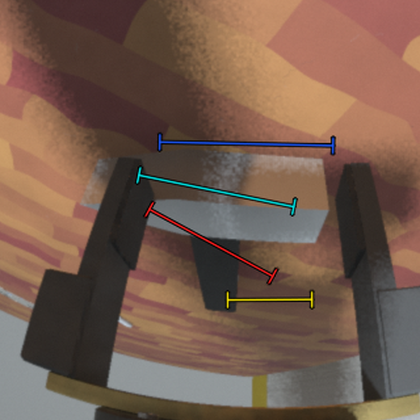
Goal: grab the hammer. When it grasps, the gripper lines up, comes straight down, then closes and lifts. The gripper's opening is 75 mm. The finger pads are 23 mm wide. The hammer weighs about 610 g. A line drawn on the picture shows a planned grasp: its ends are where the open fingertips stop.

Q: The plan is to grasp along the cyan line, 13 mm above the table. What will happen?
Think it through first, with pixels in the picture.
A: Open fingertips: [138, 175] and [293, 206]
Way in: a finger hits the hammer at [294, 241].
Answer: A finger hits the hammer on the way in.
